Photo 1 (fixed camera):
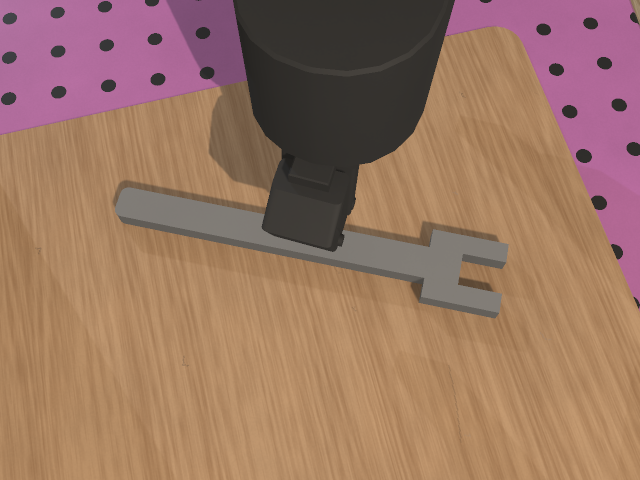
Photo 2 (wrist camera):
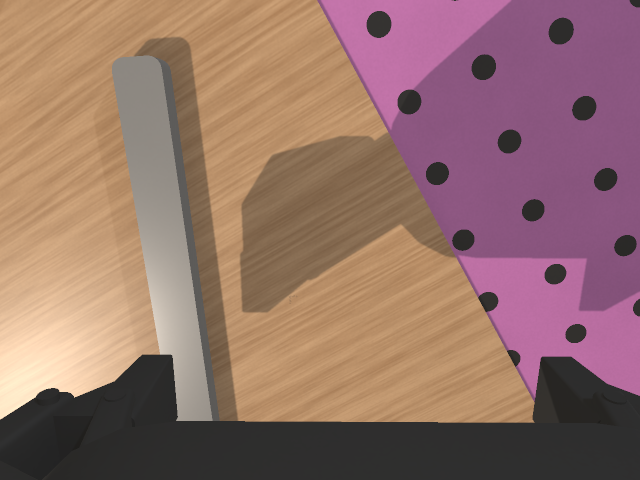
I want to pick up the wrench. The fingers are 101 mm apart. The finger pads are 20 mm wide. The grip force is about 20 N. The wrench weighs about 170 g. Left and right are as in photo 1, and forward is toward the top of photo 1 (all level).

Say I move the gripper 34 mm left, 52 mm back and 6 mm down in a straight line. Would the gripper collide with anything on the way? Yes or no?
No
